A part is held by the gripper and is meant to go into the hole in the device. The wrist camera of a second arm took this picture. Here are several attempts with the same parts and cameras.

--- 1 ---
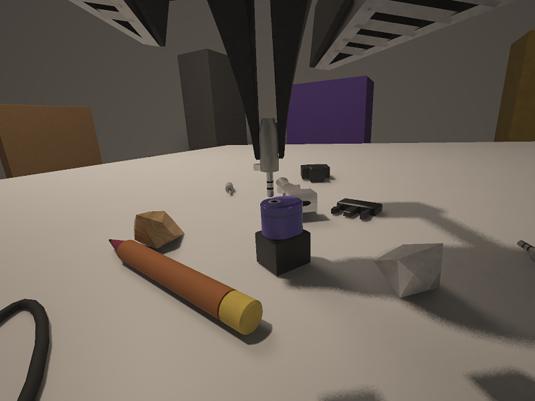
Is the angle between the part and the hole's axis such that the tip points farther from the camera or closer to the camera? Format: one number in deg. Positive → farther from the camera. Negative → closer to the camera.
2

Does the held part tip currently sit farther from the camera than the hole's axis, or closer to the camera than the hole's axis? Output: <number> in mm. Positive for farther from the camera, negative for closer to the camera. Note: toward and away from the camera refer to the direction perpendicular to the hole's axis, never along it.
1.4

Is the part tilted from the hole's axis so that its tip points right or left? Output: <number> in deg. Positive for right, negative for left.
-1

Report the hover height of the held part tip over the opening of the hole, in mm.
2.5 mm

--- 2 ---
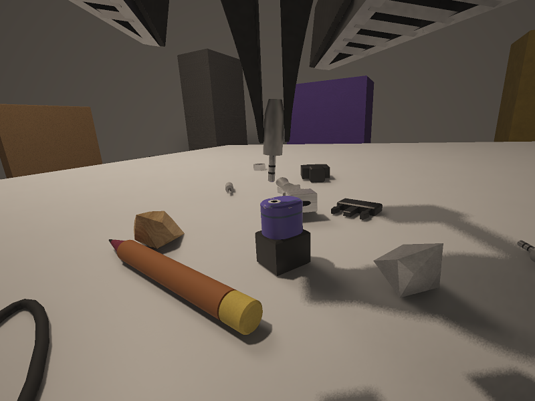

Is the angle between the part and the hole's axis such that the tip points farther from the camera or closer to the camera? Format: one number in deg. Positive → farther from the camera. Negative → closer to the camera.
3

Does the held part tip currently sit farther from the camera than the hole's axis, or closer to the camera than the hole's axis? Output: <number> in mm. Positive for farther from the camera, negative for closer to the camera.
-0.6

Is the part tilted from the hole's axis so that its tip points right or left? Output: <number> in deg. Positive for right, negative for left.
-5

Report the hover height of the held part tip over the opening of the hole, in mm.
10.9 mm

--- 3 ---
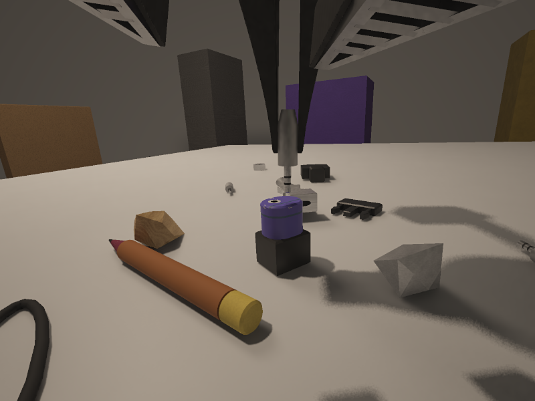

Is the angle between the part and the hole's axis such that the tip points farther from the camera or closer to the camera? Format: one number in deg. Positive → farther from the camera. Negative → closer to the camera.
2

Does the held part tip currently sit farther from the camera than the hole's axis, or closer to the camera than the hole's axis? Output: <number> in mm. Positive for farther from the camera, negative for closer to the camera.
-4.5

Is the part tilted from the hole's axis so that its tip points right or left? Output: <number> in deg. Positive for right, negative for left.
-2

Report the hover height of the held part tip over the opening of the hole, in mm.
5.8 mm

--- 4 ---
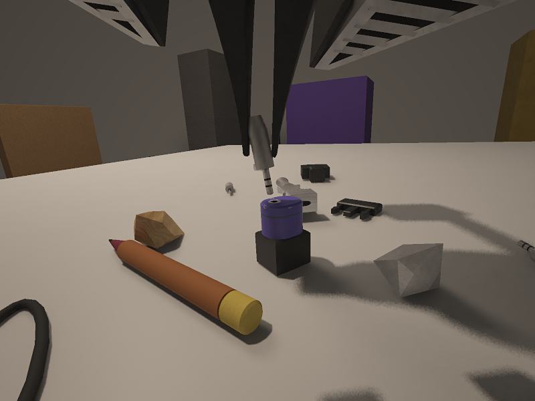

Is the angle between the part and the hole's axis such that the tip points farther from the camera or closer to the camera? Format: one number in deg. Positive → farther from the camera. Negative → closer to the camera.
-2

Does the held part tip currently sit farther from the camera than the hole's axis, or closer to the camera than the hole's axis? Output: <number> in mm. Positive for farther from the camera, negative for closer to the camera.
-0.4

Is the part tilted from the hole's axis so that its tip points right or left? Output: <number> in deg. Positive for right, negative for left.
8

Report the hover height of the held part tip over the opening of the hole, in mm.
4.2 mm

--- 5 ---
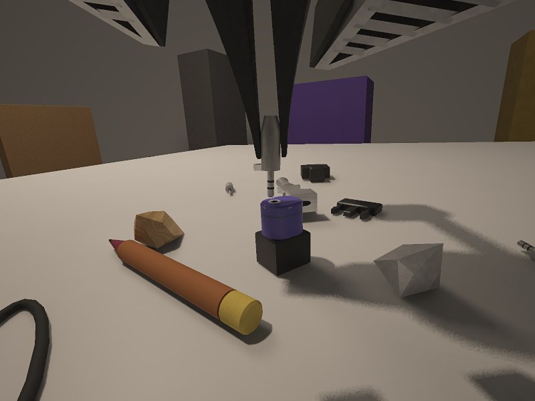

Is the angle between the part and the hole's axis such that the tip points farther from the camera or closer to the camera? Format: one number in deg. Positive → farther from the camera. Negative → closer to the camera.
1

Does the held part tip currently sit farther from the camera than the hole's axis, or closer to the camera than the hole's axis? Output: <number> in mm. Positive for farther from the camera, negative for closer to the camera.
-2.6

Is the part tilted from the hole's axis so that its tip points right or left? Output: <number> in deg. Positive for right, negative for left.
-3

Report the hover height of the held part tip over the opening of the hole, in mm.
3.5 mm

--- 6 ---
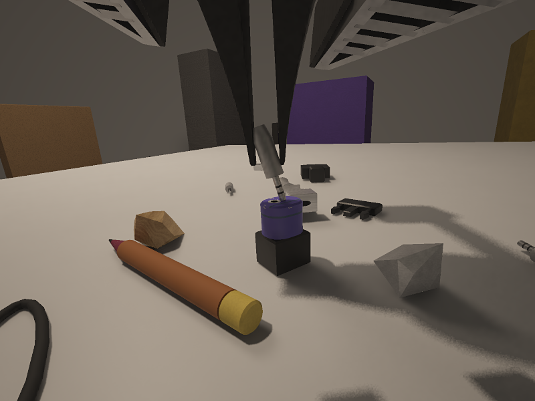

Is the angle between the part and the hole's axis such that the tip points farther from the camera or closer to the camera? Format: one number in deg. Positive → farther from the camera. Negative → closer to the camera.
-2

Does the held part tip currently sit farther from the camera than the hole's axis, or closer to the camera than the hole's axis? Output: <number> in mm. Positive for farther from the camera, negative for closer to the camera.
-0.7

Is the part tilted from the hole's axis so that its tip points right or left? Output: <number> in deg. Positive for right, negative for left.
16

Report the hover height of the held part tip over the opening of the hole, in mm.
0.5 mm

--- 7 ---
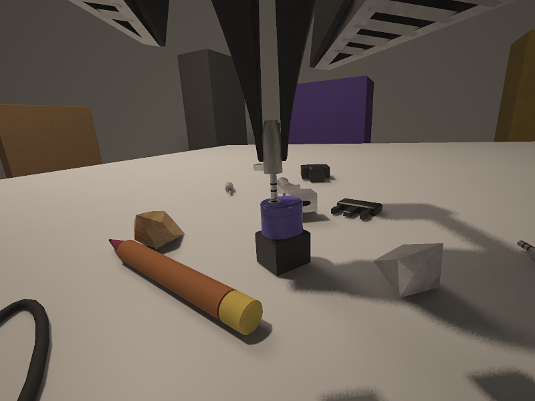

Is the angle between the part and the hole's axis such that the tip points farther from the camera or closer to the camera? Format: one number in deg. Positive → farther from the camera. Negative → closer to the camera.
0

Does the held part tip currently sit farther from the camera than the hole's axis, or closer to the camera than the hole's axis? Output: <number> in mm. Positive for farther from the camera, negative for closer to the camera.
0.0

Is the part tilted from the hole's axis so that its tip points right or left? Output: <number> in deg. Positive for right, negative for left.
0

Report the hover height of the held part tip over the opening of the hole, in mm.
1.5 mm

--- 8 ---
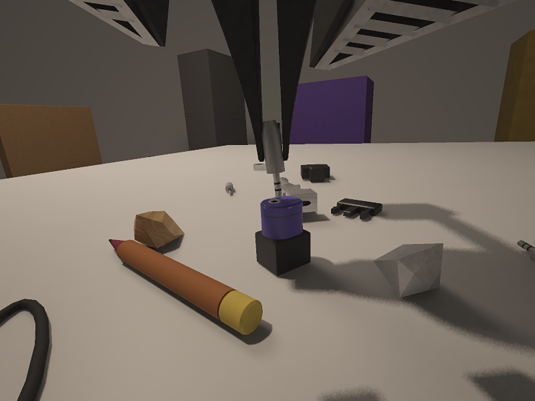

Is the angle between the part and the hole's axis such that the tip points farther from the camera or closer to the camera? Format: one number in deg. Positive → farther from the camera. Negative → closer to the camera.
-1

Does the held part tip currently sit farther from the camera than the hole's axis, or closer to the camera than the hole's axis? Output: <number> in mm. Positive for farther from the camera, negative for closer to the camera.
1.3

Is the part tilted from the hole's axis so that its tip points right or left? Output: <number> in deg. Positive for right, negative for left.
5

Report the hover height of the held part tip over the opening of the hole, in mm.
1.5 mm
